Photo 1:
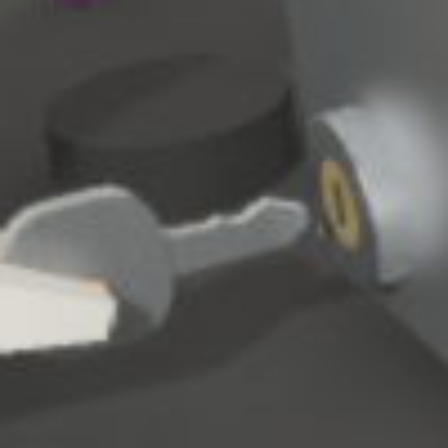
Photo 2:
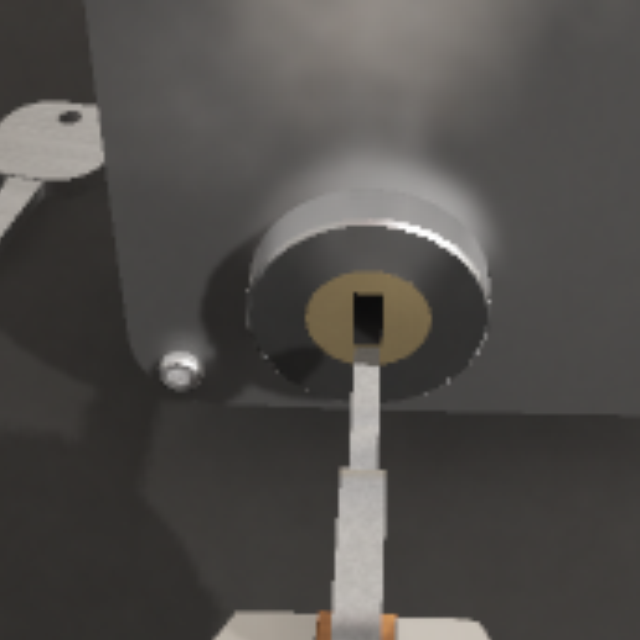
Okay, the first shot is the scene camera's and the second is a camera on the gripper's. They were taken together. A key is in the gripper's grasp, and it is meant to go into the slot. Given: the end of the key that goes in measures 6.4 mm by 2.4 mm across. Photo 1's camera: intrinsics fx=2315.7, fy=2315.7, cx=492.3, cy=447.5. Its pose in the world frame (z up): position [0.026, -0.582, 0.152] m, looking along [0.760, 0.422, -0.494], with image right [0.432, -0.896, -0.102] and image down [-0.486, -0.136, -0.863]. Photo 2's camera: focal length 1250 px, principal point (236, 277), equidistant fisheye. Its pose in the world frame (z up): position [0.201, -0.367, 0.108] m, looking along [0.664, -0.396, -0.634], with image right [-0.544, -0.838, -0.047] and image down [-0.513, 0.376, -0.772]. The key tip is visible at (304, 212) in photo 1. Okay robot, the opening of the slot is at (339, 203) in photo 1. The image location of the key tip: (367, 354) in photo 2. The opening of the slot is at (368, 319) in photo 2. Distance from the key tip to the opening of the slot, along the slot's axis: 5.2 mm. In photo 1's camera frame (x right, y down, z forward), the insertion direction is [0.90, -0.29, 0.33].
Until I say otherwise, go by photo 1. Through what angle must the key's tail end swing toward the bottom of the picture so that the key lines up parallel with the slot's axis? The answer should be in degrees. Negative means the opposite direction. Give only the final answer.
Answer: 0
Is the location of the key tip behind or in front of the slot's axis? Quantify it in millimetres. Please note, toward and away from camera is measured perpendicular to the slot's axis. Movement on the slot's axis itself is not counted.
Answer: 0.1 mm in front
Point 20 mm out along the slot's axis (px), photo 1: (202, 242)
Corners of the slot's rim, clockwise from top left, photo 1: (332, 177), (340, 183), (347, 230), (339, 223)
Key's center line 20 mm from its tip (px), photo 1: (165, 252)
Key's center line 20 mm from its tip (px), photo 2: (361, 514)
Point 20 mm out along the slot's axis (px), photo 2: (363, 470)
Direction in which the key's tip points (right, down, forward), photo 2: [0.10, -0.63, 0.77]
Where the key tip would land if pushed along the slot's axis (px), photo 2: (368, 318)
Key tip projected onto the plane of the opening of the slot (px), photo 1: (339, 202)
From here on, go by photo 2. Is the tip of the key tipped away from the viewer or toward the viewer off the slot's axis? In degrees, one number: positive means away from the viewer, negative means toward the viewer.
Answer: 0
